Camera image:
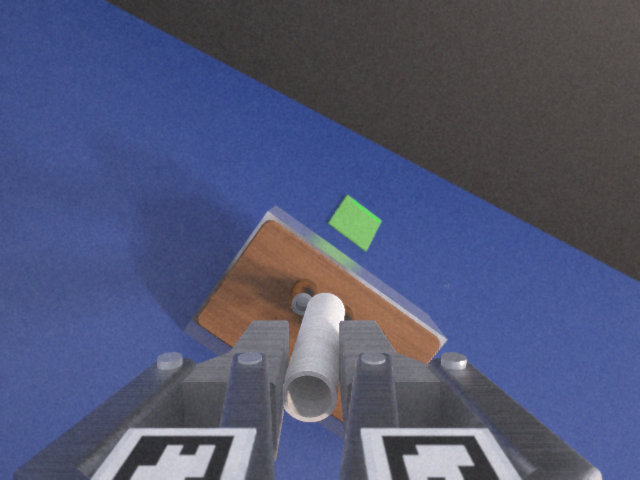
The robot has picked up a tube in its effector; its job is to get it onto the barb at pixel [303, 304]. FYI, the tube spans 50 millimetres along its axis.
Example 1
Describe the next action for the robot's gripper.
Tilt the tube's back end 5 degrees right and 5 degrees towards the camera, pivoting on its leading end. Shift the tube 7 mm left and 1 mm towards the camera. Then guide it straight on.
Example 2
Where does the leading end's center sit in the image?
[325, 310]
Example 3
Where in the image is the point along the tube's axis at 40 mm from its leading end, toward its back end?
[313, 373]
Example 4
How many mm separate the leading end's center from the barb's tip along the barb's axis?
3 mm
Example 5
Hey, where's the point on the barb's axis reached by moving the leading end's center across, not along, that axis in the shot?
[302, 306]
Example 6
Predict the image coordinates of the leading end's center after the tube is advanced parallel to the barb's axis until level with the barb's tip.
[325, 308]
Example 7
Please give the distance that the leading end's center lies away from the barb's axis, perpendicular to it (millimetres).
7 mm
